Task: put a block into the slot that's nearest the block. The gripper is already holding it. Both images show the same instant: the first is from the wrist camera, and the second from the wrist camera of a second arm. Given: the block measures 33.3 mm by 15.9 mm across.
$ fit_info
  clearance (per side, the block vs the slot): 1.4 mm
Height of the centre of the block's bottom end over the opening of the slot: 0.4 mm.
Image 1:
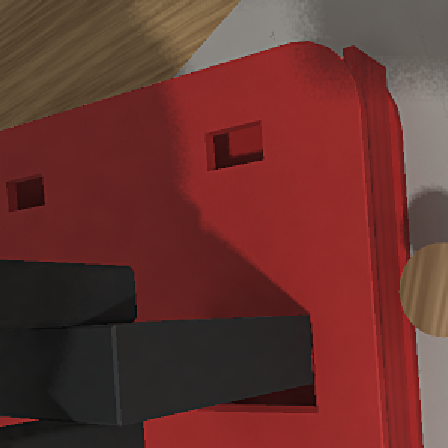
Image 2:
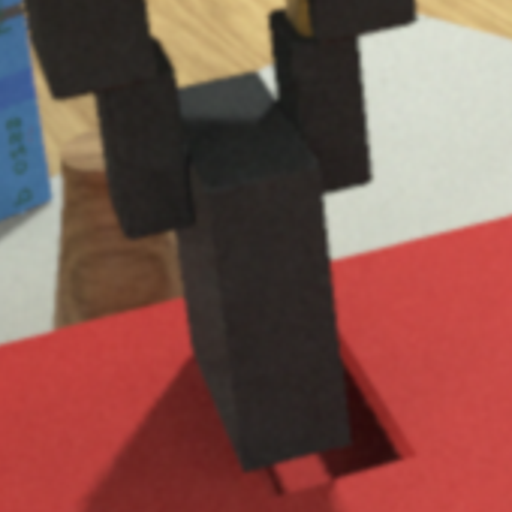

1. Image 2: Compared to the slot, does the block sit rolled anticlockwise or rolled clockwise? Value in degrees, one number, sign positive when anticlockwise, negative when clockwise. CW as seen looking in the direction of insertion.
-1
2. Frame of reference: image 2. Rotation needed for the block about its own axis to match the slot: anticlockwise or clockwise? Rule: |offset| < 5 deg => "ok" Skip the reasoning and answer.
ok
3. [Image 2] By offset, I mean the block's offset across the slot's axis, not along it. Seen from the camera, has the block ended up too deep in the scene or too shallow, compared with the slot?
Too deep
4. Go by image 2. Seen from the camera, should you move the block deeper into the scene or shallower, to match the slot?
Shallower
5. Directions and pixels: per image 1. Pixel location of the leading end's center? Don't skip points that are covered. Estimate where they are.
(257, 349)
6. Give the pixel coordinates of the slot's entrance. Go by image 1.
(250, 368)
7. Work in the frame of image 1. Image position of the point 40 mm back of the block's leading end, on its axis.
(84, 370)
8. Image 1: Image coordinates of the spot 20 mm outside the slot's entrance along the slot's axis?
(178, 380)
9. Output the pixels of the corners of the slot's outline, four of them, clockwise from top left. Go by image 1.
(194, 333), (306, 327), (312, 407), (200, 405)
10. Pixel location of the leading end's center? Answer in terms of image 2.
(267, 396)
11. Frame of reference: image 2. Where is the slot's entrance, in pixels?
(302, 401)
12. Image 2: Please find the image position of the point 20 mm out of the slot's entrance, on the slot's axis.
(289, 284)
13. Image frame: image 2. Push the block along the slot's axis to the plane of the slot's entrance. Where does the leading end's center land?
(267, 398)
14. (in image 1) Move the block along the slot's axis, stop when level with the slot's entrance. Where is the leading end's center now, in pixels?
(258, 349)
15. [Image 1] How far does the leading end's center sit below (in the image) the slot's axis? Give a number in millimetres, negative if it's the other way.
-4.3
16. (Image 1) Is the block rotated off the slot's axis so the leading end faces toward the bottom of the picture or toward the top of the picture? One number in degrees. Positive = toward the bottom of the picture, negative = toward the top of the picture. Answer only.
0
